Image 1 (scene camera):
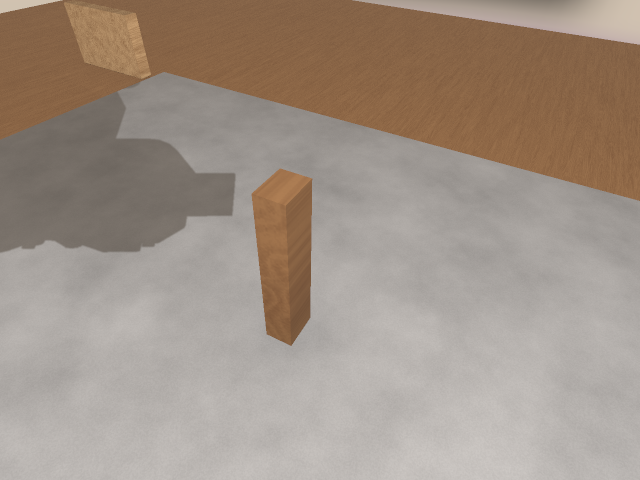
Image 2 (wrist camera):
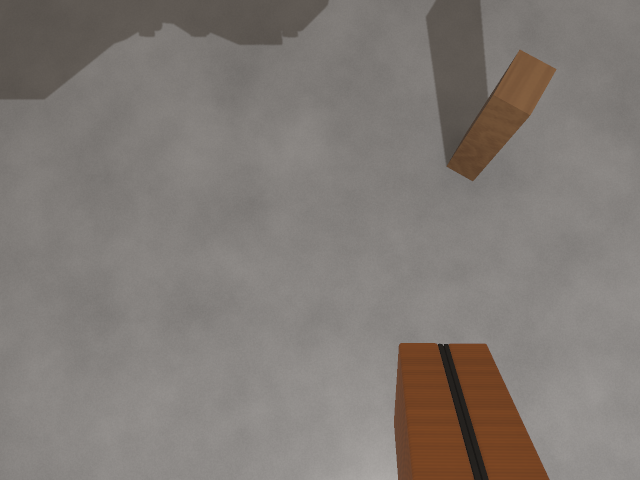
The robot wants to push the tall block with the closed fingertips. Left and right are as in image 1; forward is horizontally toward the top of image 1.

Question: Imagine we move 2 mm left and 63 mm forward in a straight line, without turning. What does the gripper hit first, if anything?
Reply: Nothing
